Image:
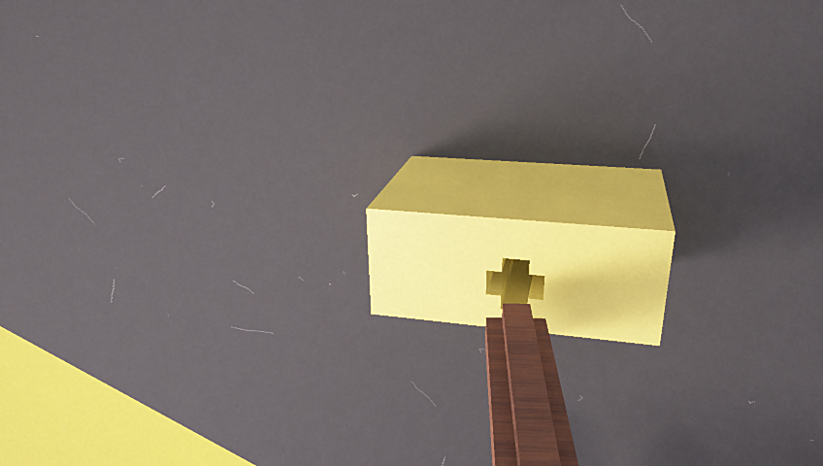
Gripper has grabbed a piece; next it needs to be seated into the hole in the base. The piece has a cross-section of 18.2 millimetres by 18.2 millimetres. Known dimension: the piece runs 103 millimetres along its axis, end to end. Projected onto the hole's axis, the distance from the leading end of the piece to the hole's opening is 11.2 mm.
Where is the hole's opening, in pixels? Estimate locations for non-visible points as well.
[514, 285]

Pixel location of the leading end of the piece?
[514, 328]

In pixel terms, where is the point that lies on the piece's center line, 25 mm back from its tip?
[521, 373]

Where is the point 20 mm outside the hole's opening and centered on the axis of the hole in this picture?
[506, 315]

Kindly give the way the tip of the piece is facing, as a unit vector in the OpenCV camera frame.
[0.07, -0.38, 0.92]

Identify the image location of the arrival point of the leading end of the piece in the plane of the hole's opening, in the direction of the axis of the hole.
[518, 310]

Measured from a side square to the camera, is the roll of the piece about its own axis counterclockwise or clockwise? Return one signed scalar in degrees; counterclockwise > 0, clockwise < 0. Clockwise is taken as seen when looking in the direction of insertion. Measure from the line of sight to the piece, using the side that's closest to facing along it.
-9

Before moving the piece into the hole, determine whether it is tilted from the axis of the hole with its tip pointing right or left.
Left

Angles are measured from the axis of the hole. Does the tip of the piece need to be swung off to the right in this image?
Yes.

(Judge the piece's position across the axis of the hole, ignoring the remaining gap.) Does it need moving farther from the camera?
No.

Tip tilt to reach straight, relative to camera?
3° toward the camera.
